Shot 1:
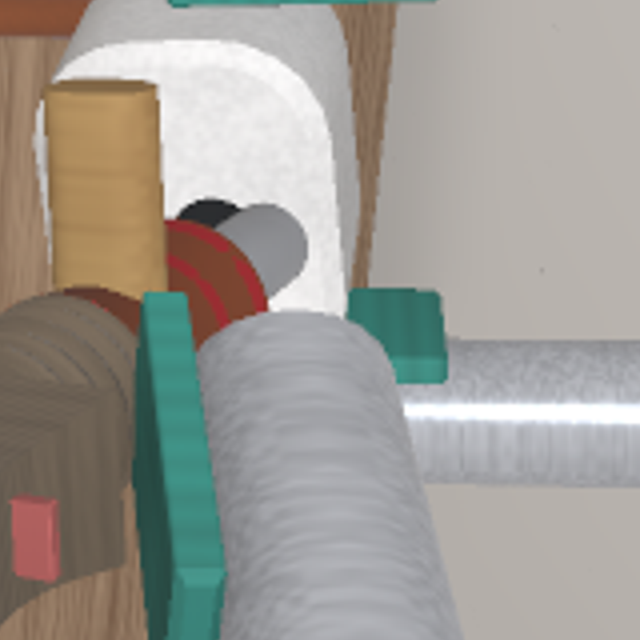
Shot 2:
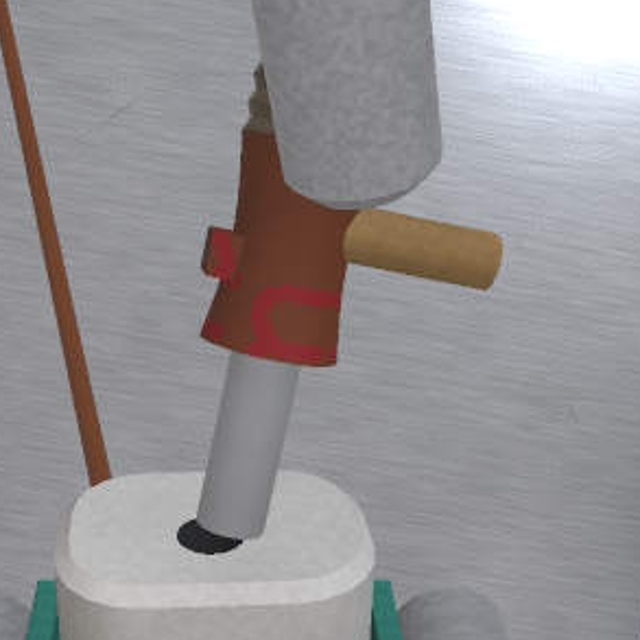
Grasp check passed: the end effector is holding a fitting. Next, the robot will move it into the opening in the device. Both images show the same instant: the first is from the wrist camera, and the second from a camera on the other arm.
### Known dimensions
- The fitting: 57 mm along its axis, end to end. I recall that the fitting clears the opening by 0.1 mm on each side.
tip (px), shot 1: [268, 243]
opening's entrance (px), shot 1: [214, 237]
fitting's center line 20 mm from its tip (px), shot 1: [147, 335]
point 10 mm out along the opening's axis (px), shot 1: [193, 312]
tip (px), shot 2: [229, 526]
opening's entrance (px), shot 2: [210, 534]
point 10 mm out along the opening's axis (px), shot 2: [210, 429]
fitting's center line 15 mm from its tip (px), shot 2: [268, 345]
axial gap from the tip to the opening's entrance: 3 mm
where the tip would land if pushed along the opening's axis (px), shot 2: [229, 562]
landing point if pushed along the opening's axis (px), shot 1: [274, 219]
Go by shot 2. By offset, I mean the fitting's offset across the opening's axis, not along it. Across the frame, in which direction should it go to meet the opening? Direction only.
left
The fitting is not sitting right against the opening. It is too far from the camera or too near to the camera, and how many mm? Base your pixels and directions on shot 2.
Too near to the camera, by 4 mm.
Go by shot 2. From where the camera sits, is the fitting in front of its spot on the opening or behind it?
in front
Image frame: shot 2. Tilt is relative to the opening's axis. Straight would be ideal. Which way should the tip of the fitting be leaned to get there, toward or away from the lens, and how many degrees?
Away from the lens, 14°
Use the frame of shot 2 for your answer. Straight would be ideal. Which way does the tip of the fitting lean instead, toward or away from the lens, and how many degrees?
Toward the lens, 14°
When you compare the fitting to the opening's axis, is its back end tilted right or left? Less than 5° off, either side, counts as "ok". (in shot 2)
right
